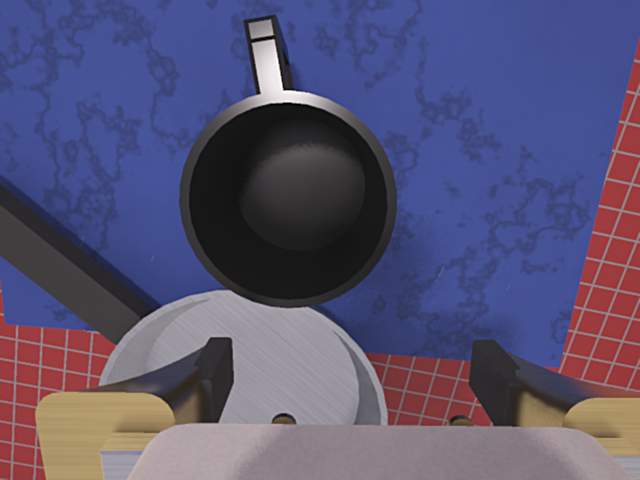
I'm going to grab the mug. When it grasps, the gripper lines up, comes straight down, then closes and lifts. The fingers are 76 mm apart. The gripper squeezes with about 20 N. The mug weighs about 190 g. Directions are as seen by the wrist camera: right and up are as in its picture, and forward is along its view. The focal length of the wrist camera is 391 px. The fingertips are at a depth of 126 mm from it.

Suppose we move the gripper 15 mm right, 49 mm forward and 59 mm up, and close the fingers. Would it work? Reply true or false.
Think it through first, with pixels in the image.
Open fingertips: [292, 195] and [462, 197]
Their height above the table: 43 mm
Way in: clear.
The fingers overlap it by 36 mm from their tips.
Width at the pads: 4 mm
Once gripped, the pads press on it about 5° from head-on.
Weight: about 190 g
Center of mass: [294, 180], 38 mm horizontally from the middle of where it's gripped
The pads can hold that.
Answer: true

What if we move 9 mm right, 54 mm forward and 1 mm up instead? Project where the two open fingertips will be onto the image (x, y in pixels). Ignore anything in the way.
[278, 321] and [444, 323]

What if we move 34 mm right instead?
[340, 360] and [577, 362]
